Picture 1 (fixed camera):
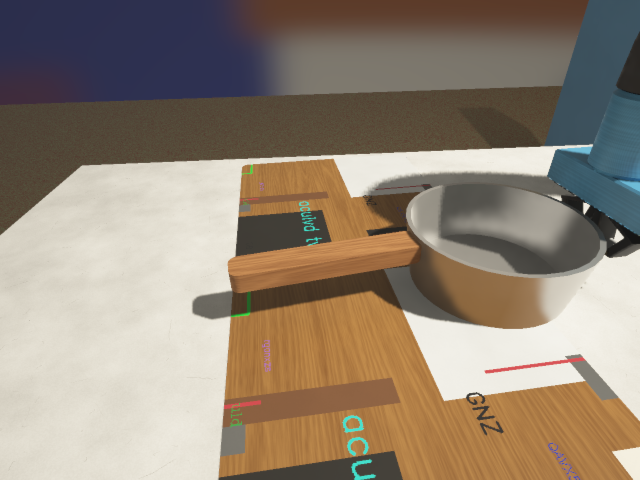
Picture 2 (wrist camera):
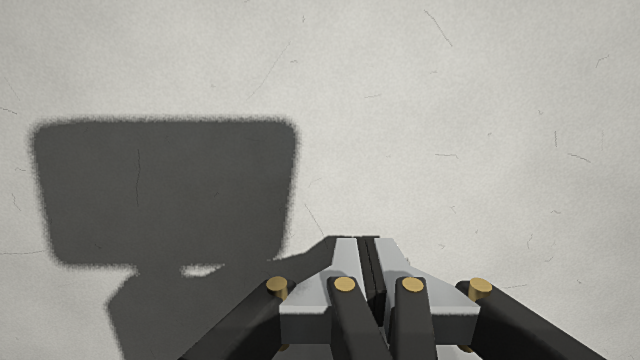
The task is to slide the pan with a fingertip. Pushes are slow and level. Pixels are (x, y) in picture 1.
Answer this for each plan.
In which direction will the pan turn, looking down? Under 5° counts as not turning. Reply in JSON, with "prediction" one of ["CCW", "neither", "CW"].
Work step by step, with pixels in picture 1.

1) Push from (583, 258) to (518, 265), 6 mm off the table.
Center of mass: (478, 257)
Looking along the push, its line passes 1 mm right of the center of mass.
That leaves almost no lever to turn it.
Answer: {"prediction": "neither"}
